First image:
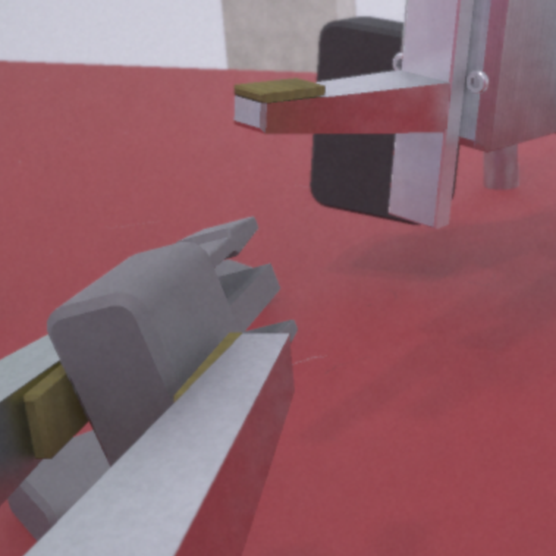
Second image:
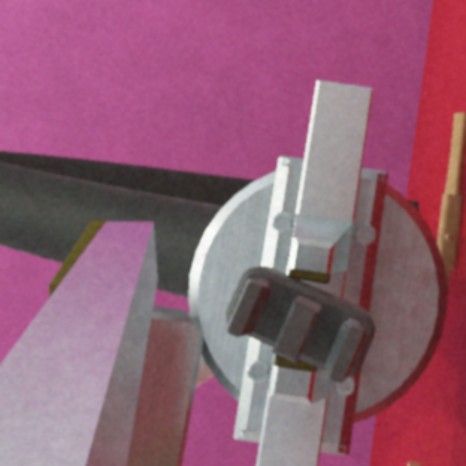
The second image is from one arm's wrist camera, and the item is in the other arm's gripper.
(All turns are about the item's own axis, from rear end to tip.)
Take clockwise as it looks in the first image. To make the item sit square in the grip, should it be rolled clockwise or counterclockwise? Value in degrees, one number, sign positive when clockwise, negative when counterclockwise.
+15

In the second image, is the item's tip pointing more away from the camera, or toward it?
Toward
